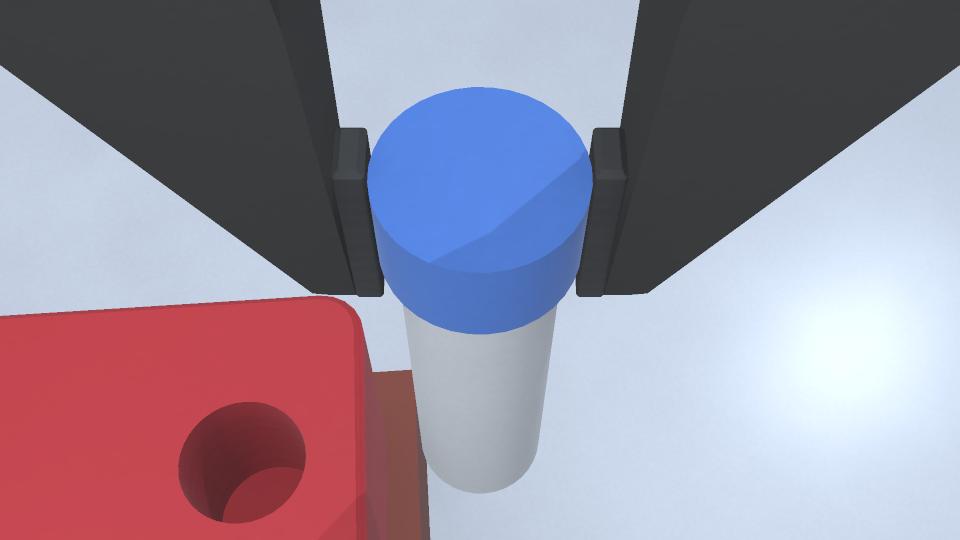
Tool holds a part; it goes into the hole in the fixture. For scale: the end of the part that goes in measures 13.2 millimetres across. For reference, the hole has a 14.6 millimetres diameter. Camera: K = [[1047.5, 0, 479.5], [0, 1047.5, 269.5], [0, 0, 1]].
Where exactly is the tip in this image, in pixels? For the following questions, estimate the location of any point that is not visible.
(479, 439)
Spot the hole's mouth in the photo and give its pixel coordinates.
(242, 460)
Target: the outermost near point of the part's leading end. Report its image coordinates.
(497, 487)
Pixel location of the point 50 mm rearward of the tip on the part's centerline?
(479, 192)
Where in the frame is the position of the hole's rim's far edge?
(228, 404)
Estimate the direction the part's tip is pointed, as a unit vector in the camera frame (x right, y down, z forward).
[0.00, 0.50, 0.87]
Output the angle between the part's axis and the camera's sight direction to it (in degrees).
21°
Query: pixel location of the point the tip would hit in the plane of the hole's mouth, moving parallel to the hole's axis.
(480, 446)
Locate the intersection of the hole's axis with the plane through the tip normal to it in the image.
(238, 454)
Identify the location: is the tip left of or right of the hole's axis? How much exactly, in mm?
Right, 26 mm
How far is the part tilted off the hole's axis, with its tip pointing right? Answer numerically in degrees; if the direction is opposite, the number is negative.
0
